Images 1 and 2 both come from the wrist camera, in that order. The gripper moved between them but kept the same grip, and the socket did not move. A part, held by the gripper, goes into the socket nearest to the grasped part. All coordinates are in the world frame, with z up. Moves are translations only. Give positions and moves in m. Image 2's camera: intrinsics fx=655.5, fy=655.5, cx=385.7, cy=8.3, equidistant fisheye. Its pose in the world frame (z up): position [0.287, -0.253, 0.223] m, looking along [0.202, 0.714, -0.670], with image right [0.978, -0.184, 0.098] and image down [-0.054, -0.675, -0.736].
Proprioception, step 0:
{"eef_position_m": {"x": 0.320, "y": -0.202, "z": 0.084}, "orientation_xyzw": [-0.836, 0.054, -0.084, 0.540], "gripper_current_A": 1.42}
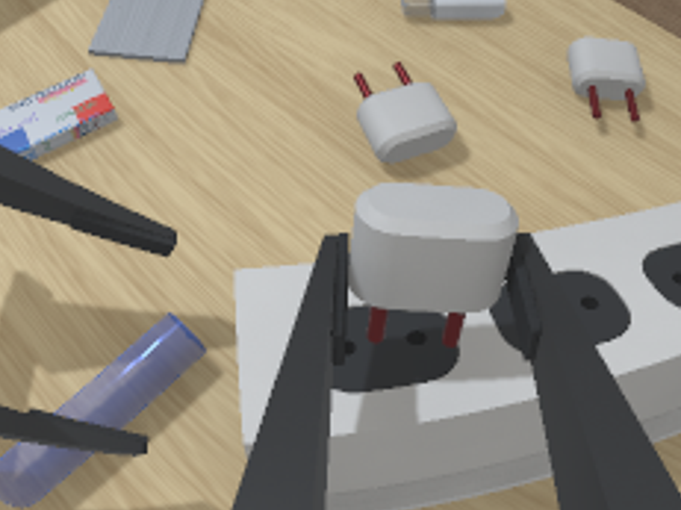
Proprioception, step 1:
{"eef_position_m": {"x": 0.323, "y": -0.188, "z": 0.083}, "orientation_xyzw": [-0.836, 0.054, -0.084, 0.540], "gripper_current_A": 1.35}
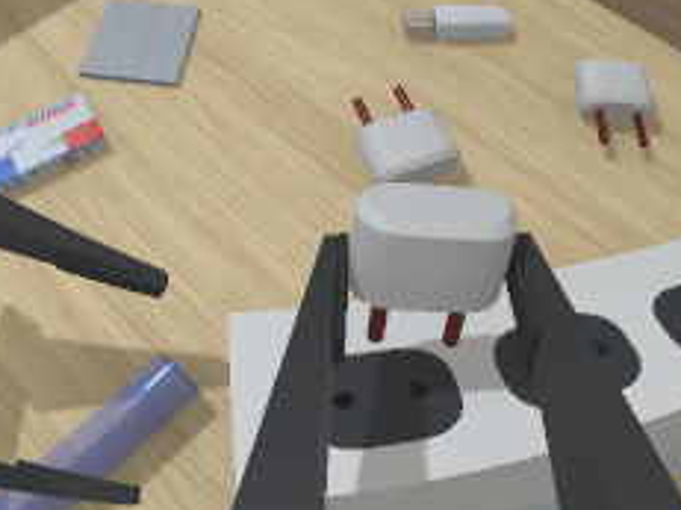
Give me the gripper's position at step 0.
{"x": 0.320, "y": -0.202, "z": 0.084}
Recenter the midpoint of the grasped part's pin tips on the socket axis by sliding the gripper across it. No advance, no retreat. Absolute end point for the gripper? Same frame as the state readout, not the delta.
{"x": 0.313, "y": -0.195, "z": 0.086}
